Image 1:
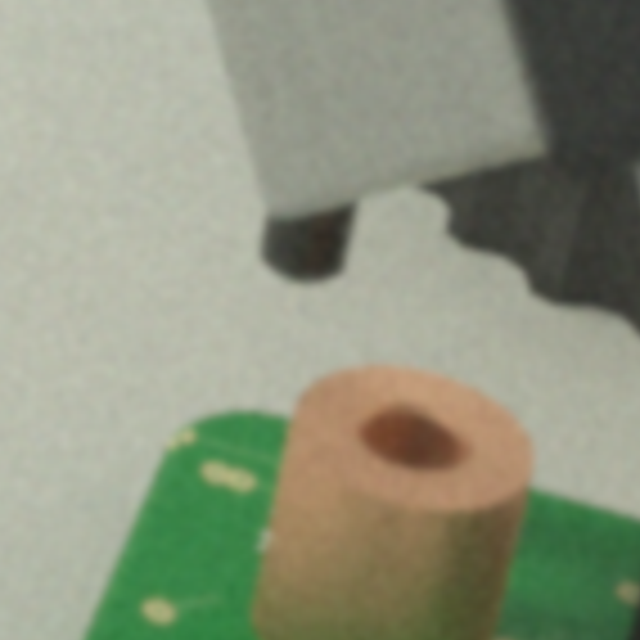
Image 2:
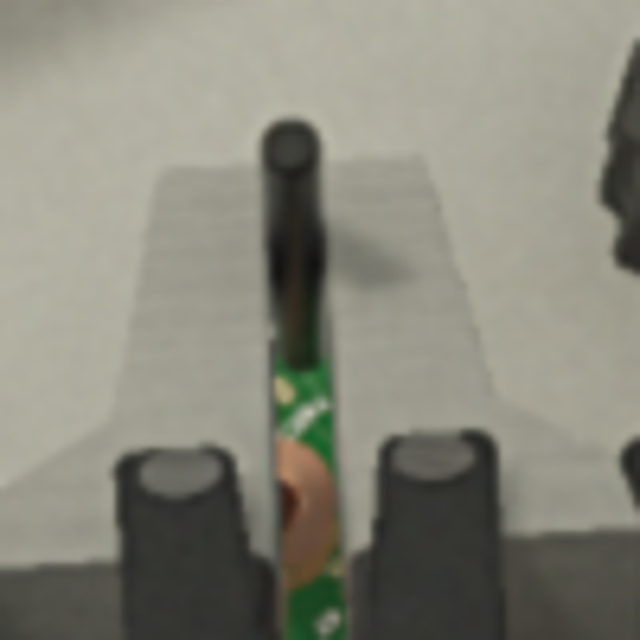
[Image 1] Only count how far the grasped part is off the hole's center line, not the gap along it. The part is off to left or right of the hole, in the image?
Left
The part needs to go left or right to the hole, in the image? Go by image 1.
Right
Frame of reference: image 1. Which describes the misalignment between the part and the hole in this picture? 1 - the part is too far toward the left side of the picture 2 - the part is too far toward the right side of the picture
1
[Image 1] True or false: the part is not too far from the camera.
False
